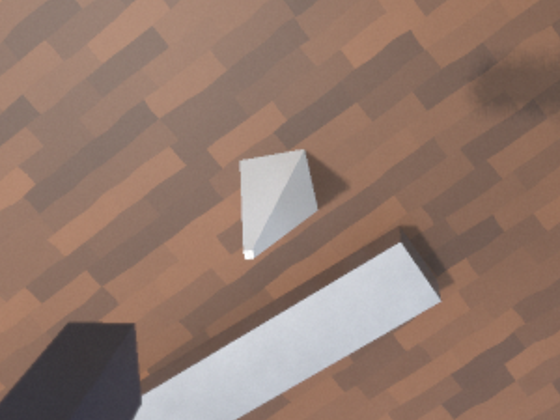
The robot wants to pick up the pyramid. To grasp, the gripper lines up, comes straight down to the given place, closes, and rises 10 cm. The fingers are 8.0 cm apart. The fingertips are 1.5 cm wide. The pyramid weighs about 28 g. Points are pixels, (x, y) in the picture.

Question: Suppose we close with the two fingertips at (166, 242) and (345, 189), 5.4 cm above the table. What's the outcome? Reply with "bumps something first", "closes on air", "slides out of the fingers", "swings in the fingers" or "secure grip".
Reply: secure grip
